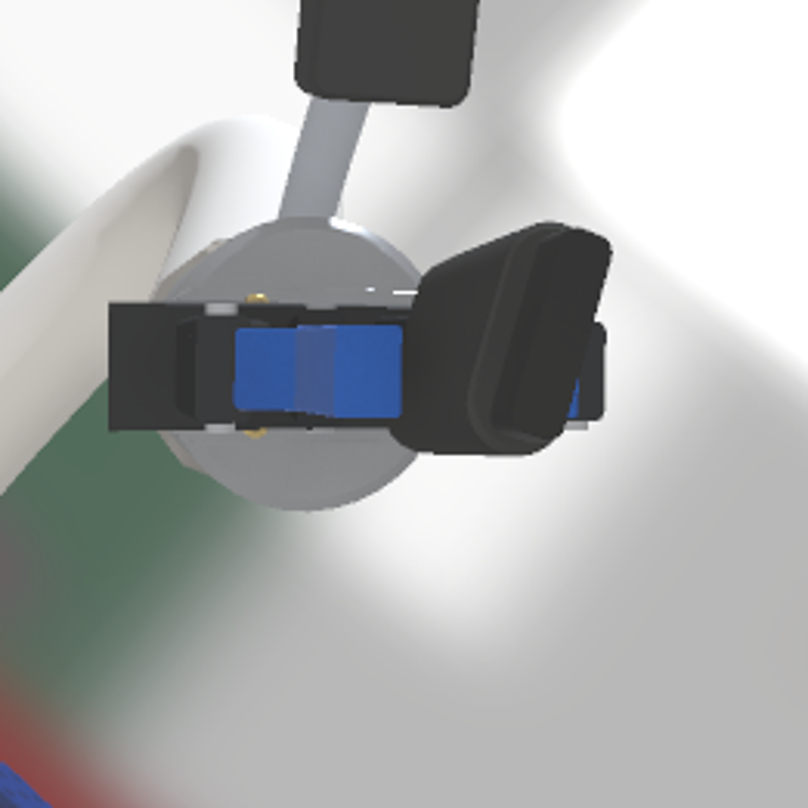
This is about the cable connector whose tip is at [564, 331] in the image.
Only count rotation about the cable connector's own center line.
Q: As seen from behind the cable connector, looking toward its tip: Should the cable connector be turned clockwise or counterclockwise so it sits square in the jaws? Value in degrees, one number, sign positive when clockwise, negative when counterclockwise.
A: +17
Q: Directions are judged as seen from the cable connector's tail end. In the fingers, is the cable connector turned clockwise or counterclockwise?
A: counterclockwise
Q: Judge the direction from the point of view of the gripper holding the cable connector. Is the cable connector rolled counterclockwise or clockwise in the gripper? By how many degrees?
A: counterclockwise, 17 deg
